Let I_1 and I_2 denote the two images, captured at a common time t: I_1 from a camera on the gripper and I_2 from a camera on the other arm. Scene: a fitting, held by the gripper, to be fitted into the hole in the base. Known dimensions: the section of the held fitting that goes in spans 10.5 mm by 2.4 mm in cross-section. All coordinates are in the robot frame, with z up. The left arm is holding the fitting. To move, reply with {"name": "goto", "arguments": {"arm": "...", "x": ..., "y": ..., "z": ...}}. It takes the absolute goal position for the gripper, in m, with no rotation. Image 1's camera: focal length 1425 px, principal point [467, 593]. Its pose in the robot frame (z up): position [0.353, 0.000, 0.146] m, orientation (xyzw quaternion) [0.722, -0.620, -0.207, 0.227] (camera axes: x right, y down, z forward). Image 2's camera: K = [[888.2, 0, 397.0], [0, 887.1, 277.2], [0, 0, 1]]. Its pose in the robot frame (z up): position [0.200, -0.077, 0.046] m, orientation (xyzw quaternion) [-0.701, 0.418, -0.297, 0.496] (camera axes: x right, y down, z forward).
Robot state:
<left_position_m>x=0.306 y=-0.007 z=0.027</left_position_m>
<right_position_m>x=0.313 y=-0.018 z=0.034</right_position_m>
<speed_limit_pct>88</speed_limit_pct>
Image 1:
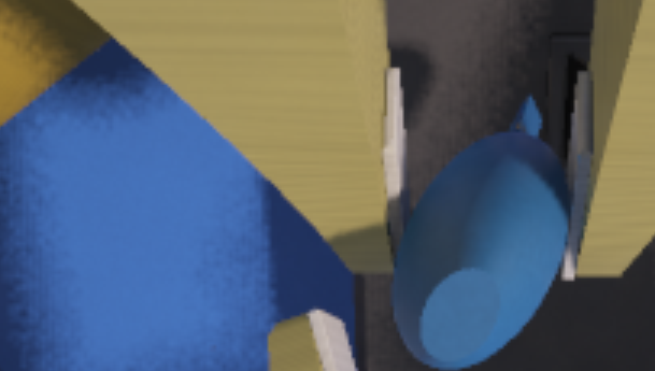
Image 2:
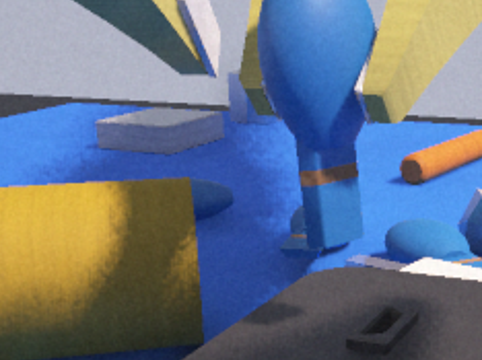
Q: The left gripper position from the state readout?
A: x=0.306 y=-0.007 z=0.027
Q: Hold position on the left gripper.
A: {"name": "goto", "arguments": {"arm": "left", "x": 0.306, "y": -0.007, "z": 0.027}}
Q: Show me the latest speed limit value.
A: 88%
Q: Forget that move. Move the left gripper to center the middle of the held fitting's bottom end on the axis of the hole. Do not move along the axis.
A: {"name": "goto", "arguments": {"arm": "left", "x": 0.307, "y": -0.014, "z": 0.027}}
